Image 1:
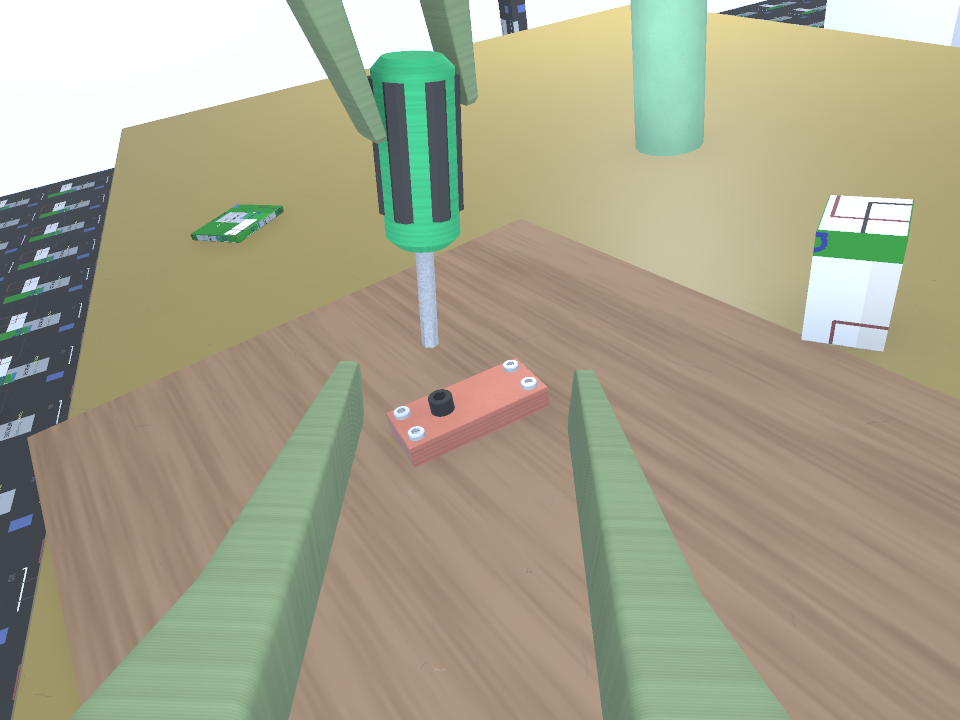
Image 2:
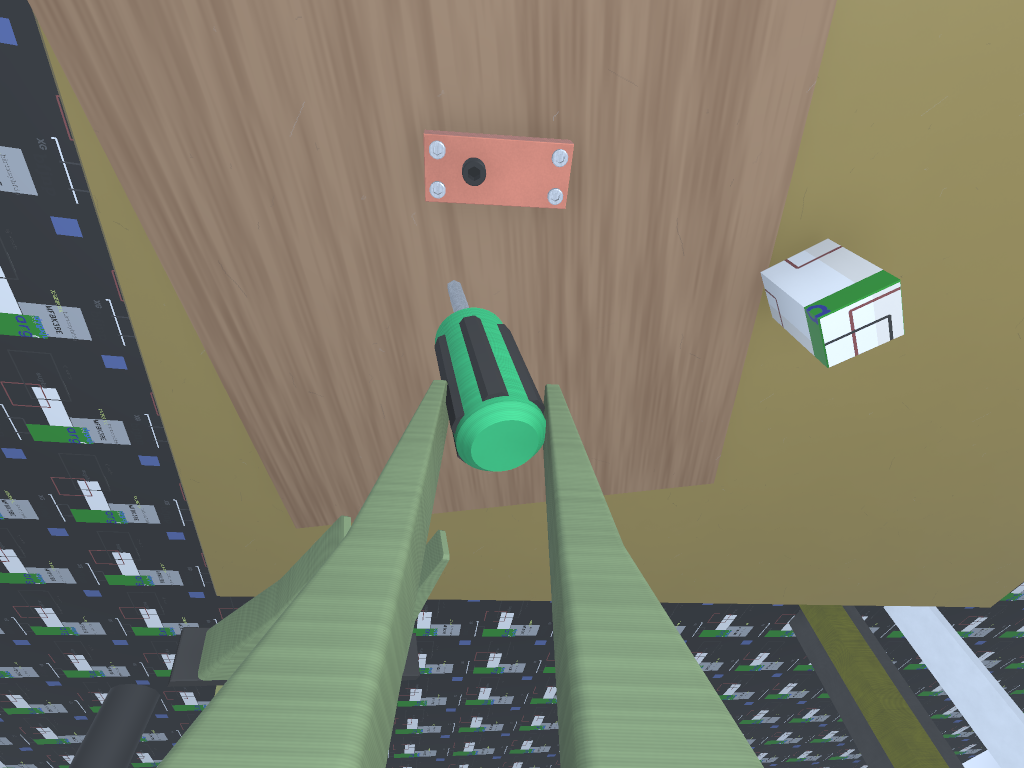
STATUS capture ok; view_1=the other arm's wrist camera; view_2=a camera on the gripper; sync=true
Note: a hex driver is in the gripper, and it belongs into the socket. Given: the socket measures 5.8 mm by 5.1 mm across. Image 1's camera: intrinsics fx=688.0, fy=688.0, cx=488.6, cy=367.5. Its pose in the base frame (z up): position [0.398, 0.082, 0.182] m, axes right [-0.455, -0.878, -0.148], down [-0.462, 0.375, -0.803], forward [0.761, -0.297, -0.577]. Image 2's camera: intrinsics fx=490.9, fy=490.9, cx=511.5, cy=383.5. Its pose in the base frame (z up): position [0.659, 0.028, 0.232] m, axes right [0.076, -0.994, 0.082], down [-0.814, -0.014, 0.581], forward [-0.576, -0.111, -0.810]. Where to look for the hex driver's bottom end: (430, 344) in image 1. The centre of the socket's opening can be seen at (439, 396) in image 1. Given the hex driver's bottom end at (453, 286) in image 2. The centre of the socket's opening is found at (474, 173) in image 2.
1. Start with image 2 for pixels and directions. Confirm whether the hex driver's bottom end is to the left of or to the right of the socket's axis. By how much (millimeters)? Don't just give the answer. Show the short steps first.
Leading end at (453, 286), socket at (474, 173)
Gap along the axis ≈ 44.3 mm
Pushed straight in, it lands at (455, 244)
Its miss has a component of 19.7 px to the left
Scale that way ≈ 2.35 px/mm
Offset = 19.7 / 2.35 = 8.4 mm
Answer: left, 8.4 mm

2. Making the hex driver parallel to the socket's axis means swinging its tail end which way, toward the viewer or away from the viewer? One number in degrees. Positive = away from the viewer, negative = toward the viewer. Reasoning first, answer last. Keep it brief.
If it were straight, the hex driver would be seen about 24° from end-on
It's seen about 26° from end-on
Its tail end leans 26 - 24 = 2° away from the viewer, so its leading end points toward the viewer
Answer: -2

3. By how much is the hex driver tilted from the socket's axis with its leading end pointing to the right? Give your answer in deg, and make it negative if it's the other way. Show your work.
Leading end at (453, 286)
50 mm back along its center line: (477, 359)
If it were straight, that would be at (451, 359)
The difference has a component of 25.9 px to the right
At about 3.46 px/mm, that's 25.9 / 3.46 = 7.5 mm
Its tail end leans asin(7.5 / 50) = 9° that way, so its leading end points to the left
Answer: -9

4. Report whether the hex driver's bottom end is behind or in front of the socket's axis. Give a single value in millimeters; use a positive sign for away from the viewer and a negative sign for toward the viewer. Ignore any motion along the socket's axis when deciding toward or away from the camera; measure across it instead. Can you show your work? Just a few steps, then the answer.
Image 2: leading end at (453, 286), socket at (474, 173)
Image 1: leading end at (430, 344), socket at (439, 396)
Let g be the gap along the axis, d the offset away from image 2's camera, and s the offset to the right in image 2
s ≈ -8.4 mm
In image 2 it looks 37.8 mm out along the axis: 0.22 g + 0.97 d + 0.09 s = 37.8
In image 1 it looks 17.1 mm out along the axis: 0.8 g - 0.57 d + 0.18 s = 17.1
Solving: g = 44.4 mm, d = 29.7 mm
Answer: 29.7

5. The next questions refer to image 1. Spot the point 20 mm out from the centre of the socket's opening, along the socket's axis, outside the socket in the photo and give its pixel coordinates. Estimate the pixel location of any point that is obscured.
(429, 355)

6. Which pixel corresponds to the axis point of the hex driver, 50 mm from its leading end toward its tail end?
(420, 194)

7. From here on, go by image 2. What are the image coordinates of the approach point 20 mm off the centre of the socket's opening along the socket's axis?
(475, 186)

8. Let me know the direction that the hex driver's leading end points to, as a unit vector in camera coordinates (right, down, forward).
[-0.23, -0.58, 0.78]

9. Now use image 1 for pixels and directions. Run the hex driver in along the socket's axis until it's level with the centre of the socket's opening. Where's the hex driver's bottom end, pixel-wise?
(454, 444)
